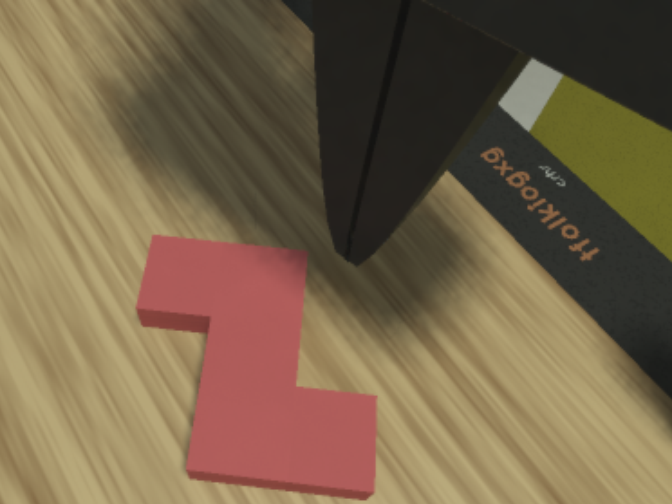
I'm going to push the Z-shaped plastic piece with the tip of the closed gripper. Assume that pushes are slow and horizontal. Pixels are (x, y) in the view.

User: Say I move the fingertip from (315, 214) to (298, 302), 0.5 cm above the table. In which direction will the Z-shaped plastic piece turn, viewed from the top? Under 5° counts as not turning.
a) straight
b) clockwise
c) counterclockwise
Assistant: b
